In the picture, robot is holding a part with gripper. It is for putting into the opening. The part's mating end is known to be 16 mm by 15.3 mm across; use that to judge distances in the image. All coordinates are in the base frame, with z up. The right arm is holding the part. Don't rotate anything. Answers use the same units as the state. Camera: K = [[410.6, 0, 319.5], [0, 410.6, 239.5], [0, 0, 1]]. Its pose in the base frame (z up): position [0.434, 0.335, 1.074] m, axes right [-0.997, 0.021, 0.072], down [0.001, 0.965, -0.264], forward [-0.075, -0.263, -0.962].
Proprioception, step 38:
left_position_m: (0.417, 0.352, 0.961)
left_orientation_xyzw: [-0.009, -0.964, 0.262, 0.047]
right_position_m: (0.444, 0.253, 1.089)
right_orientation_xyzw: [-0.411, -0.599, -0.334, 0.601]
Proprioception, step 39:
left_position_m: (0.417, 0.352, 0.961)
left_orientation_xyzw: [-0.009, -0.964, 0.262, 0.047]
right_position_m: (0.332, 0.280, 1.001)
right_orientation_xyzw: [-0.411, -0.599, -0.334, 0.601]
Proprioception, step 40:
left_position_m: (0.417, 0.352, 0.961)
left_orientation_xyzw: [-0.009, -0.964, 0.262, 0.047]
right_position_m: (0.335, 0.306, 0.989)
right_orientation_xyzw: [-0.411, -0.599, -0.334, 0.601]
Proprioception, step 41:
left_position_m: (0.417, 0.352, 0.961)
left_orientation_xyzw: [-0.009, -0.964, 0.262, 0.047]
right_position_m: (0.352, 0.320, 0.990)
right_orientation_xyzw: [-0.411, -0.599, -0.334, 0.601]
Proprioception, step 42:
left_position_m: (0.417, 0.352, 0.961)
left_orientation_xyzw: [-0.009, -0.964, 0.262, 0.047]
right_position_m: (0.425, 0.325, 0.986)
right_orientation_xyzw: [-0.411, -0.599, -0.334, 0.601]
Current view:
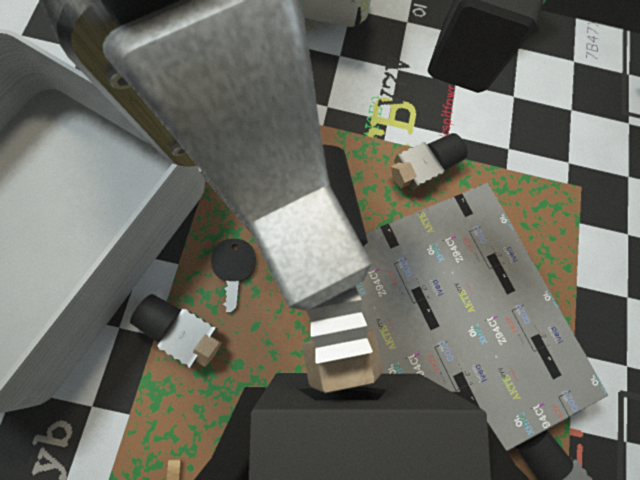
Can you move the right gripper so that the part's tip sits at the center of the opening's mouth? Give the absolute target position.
(0.425, 0.328, 0.977)
